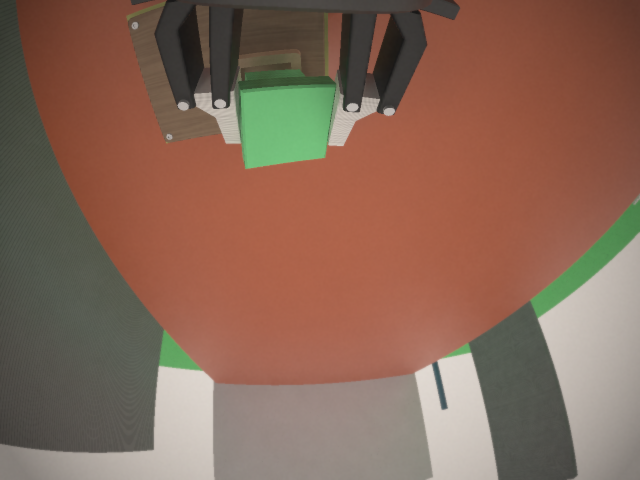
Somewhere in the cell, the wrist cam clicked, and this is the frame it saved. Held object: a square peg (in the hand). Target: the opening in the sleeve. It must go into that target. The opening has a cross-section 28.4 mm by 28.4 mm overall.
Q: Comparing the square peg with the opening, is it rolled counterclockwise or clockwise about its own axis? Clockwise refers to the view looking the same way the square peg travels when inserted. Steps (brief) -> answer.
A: Across its leading end, its midline runs from [245, 97] to [297, 92]
Matched to the opening, that would run from [245, 100] to [297, 89]
So it's rolled about 7° clockwise
Answer: clockwise

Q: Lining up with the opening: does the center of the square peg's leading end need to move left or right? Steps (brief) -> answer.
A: Leading end at [271, 94], opening at [266, 89]
Gap along the axis ≈ 4.3 mm
Pushed straight in, it lands at [272, 91]
Its miss has a component of 6.3 px right
Scale that way ≈ 1.84 px/mm
Offset = 6.3 / 1.84 = 3.4 mm
Answer: left

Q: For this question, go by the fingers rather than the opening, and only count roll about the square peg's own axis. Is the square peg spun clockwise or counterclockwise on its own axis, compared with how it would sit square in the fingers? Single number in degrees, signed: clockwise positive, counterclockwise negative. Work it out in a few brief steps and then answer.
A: Across its leading end, its midline runs from [245, 97] to [297, 92]
Square in the fingers, that would run from [245, 97] to [297, 92]
So it's rolled about 0°
Answer: 0

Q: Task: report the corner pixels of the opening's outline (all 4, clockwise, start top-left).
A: [236, 68], [290, 62], [294, 110], [244, 115]

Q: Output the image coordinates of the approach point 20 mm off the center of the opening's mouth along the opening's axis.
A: [262, 103]

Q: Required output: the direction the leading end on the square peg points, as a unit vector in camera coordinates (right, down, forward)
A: [-0.34, -0.77, 0.54]

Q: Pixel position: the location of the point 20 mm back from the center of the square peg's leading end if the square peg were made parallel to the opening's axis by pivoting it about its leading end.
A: [269, 110]

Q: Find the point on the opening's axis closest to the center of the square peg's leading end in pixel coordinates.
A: [265, 92]
